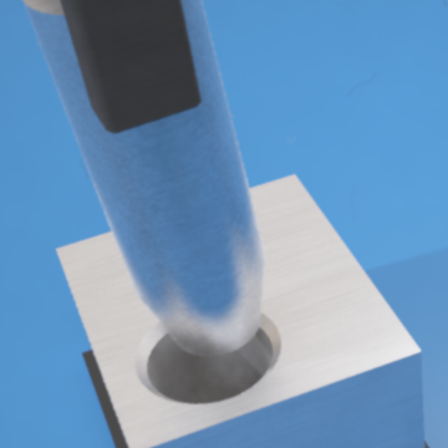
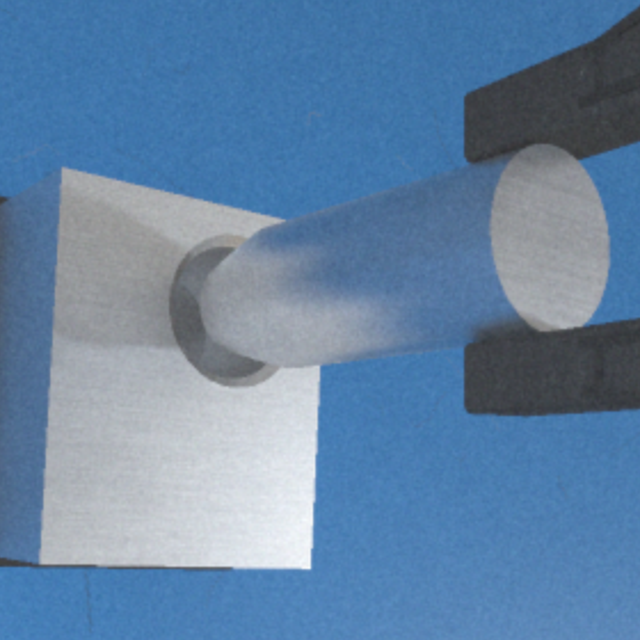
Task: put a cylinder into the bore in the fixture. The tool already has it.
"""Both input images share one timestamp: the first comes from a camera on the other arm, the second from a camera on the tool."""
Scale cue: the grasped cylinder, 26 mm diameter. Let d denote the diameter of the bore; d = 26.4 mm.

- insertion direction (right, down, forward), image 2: [-0.54, 0.00, 0.84]
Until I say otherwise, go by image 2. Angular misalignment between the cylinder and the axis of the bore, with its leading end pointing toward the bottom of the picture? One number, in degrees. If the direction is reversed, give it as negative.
-1
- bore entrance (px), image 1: x=207, y=351
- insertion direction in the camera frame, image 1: [0.10, 0.67, 0.74]
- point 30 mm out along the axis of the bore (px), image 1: x=178, y=231
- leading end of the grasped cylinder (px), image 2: x=237, y=307
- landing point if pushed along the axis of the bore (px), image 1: x=221, y=344
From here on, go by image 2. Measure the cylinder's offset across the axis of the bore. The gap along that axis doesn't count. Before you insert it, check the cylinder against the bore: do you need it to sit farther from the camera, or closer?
Farther
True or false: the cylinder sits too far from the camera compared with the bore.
False
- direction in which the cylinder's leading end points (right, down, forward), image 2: [-0.59, 0.00, 0.81]
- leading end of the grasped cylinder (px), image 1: x=217, y=325
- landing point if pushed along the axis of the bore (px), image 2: x=222, y=311
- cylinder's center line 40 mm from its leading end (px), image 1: x=163, y=156
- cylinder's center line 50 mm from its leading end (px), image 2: x=430, y=266
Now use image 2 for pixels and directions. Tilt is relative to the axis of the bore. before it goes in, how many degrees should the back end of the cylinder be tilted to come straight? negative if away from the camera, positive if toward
+3°
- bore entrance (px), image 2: x=235, y=311
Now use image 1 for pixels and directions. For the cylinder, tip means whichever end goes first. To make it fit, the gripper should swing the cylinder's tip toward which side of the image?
Left
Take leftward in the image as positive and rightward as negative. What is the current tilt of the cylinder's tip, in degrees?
-3°
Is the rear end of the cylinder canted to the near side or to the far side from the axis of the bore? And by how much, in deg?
near side, 1°
